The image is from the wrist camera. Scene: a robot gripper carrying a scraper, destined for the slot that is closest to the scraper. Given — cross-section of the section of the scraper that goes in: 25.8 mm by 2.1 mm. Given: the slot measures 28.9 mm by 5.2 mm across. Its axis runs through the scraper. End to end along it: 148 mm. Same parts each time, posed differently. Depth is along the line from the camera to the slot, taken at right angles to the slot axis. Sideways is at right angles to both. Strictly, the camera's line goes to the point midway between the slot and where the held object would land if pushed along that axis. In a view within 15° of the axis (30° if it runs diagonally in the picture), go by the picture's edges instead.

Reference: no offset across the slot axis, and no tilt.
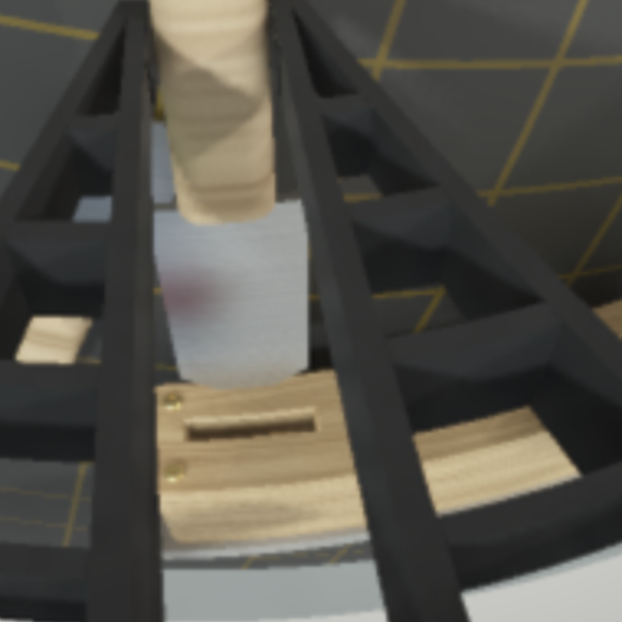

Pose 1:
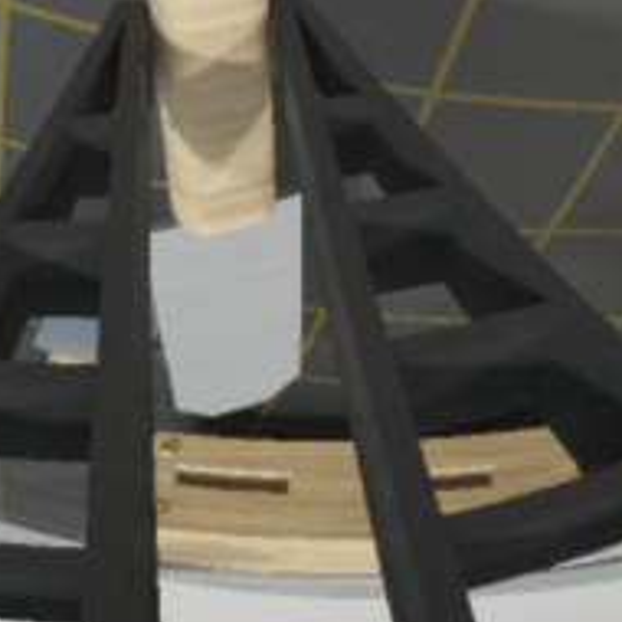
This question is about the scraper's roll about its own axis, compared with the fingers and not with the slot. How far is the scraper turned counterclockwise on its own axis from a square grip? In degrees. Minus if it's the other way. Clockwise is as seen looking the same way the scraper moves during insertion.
16

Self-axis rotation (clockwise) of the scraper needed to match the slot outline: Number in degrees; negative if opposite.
27

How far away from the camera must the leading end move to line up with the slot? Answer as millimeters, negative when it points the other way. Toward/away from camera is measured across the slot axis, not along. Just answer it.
4.1

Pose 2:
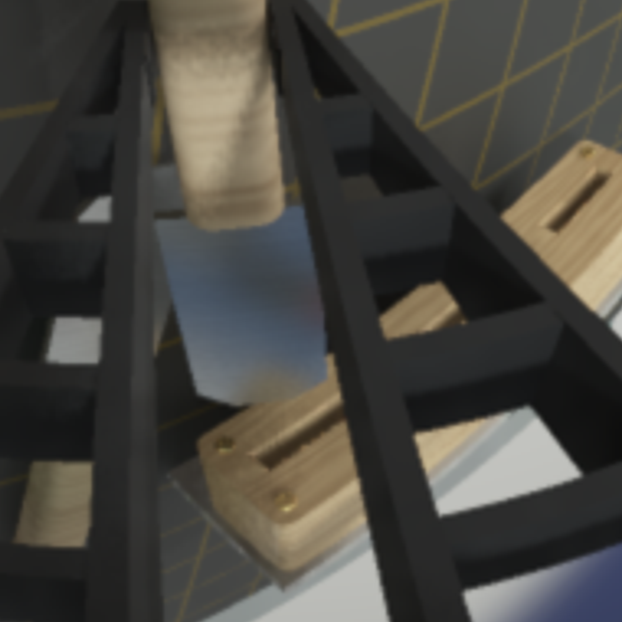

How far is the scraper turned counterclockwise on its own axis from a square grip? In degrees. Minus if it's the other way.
0

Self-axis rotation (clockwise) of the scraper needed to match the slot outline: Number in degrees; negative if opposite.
-33

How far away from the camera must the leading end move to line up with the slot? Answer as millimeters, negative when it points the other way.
2.9

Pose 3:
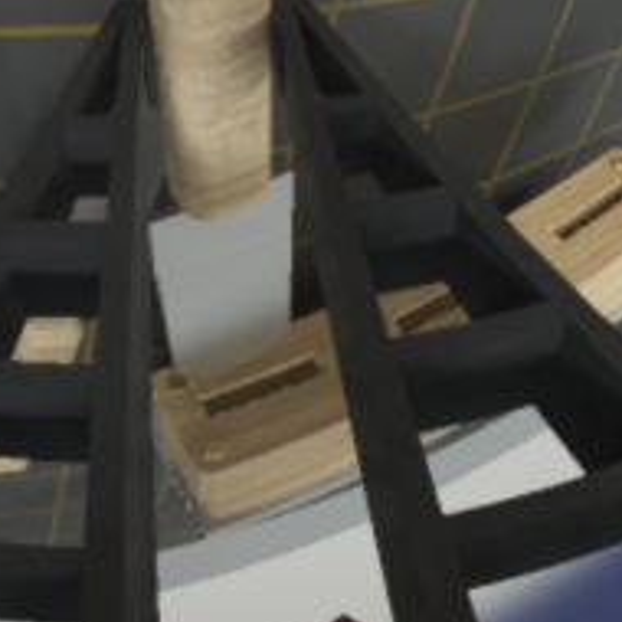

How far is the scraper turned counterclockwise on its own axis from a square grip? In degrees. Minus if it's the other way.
22

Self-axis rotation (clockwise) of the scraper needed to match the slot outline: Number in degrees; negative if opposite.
2

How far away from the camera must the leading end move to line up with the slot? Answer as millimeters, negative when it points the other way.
2.5

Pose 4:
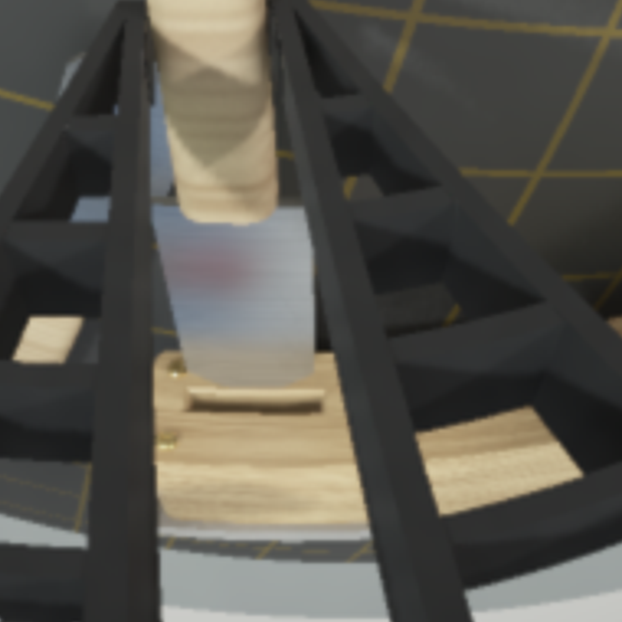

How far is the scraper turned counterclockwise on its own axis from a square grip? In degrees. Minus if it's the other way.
-9

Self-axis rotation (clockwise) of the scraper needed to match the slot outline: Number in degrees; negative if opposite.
0

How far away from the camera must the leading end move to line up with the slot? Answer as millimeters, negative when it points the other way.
0.0

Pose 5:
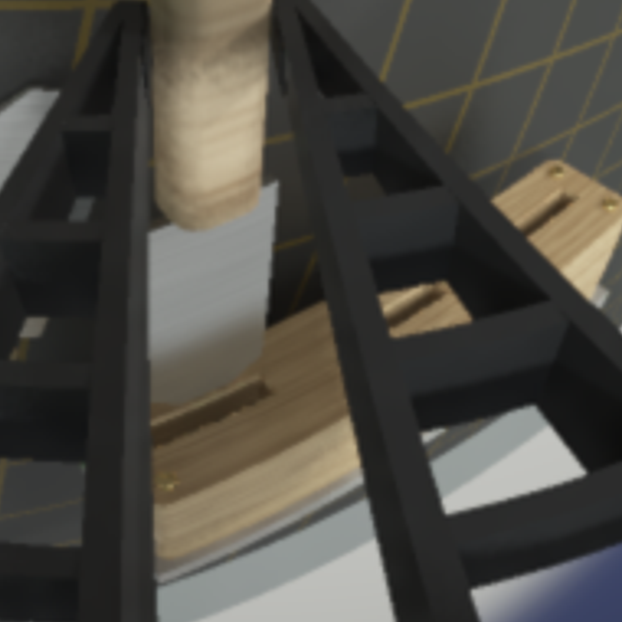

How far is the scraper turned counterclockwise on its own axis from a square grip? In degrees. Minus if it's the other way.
28

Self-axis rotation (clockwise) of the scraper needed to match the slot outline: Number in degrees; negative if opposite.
0

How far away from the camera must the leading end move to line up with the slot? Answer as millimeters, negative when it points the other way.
-0.6

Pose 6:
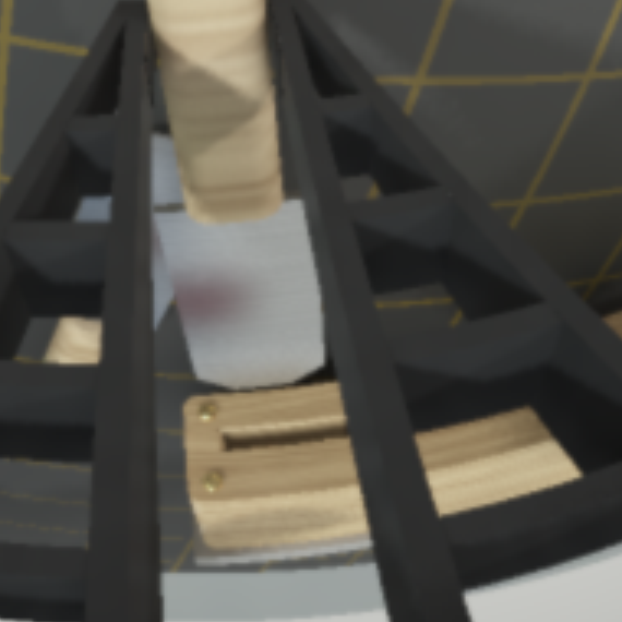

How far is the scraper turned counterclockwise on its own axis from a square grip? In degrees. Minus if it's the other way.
0

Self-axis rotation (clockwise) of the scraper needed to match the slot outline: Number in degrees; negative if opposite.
0

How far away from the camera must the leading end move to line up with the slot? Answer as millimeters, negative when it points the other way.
-0.5

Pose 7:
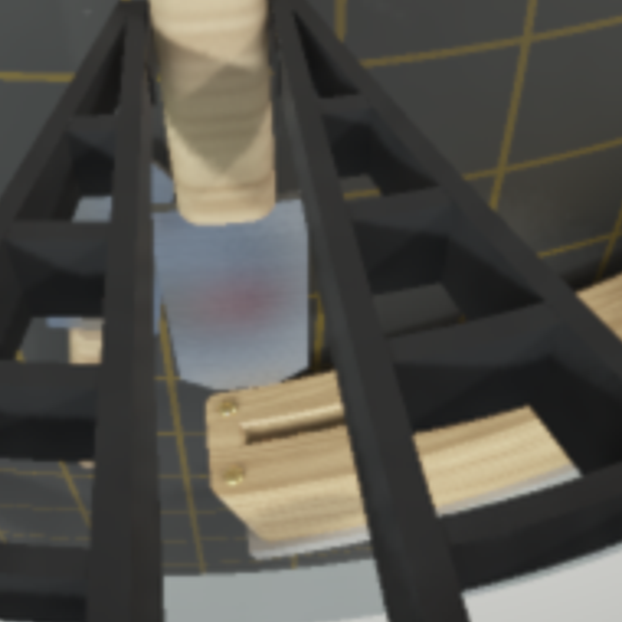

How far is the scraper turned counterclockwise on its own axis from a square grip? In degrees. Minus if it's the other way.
1

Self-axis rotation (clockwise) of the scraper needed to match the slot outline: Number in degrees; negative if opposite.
1

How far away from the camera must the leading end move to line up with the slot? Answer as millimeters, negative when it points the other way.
0.5
